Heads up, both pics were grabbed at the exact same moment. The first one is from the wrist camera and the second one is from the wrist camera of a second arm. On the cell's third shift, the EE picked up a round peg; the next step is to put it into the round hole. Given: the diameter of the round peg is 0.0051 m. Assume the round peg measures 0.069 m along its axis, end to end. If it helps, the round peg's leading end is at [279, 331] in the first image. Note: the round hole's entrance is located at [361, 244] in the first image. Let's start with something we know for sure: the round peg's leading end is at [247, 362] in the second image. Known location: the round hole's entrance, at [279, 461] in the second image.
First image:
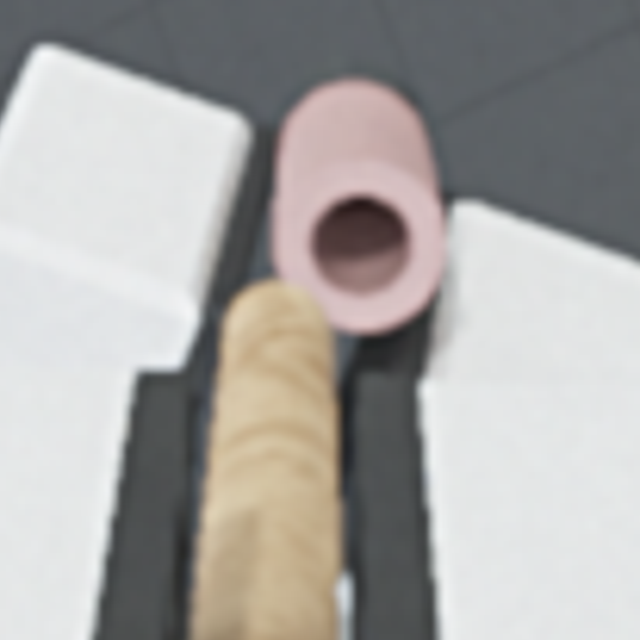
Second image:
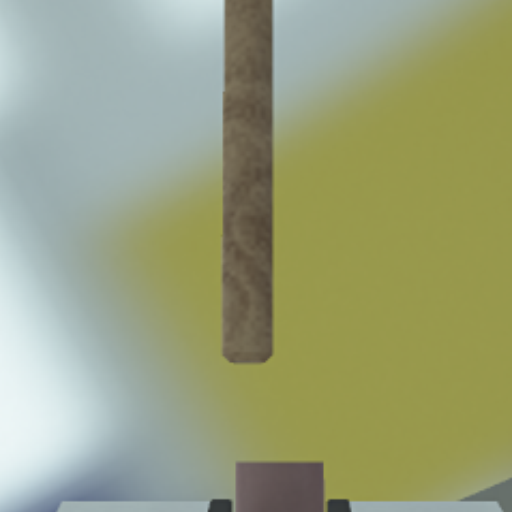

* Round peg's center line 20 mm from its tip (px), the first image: [274, 451]
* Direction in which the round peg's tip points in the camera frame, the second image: [0.00, 0.99, -0.13]

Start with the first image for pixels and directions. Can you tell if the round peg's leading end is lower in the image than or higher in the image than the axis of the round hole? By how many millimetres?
2.1 mm lower

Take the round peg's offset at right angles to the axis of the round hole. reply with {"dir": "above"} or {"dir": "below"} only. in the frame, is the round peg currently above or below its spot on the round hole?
{"dir": "below"}
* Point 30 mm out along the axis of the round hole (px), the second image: [279, 172]
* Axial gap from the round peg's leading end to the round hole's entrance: 9.8 mm
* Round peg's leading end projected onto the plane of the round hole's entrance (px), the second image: [246, 462]
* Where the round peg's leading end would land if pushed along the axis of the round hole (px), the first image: [280, 284]
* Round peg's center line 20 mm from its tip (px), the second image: [248, 165]

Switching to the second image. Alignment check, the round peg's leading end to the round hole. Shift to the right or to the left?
Right

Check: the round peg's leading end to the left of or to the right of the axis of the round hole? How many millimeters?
3.2 mm left
